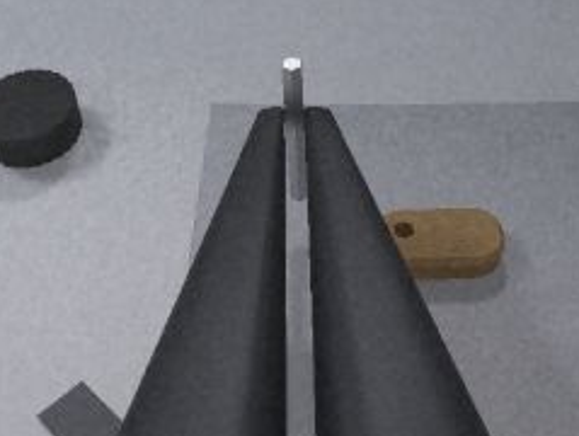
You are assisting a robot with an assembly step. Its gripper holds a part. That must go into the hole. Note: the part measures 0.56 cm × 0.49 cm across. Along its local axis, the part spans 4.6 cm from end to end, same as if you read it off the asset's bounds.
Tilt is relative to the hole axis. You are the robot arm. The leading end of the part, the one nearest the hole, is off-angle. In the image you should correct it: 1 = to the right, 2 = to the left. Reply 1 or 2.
2

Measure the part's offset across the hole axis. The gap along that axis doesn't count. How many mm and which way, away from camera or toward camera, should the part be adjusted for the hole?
8.1 mm toward the camera.

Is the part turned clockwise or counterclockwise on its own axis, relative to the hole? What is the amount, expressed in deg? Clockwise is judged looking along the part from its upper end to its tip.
Can't tell exactly from this view: probably between 10.0 degrees clockwise and 27.0 degrees counterclockwise. I'd look again from closer, or from another side.

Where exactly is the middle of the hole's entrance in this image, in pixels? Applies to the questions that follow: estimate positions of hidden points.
[404, 229]

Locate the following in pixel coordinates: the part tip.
[298, 195]

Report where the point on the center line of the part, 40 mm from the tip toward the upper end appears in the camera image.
[292, 84]

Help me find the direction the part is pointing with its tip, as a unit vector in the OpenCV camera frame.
[0.05, 0.83, 0.55]

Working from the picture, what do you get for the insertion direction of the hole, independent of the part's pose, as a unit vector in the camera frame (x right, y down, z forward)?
[0.02, 0.80, 0.59]

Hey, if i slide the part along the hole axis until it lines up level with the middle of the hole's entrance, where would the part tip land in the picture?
[298, 200]
